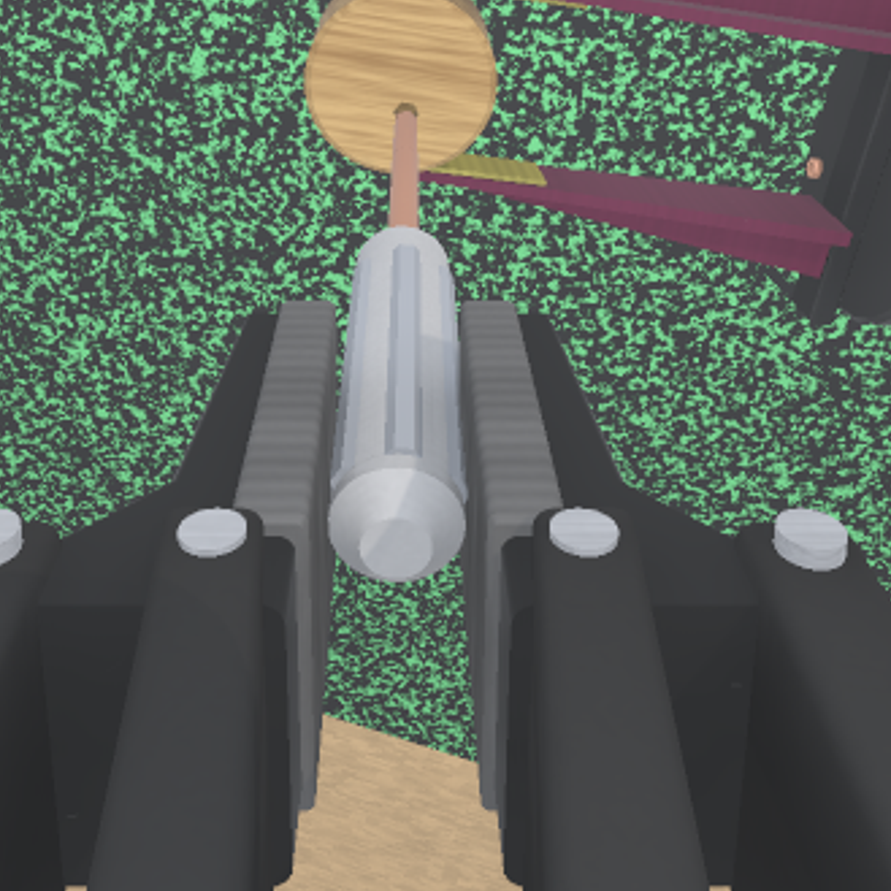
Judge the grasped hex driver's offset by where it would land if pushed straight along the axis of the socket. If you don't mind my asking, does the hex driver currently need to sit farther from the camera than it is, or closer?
farther
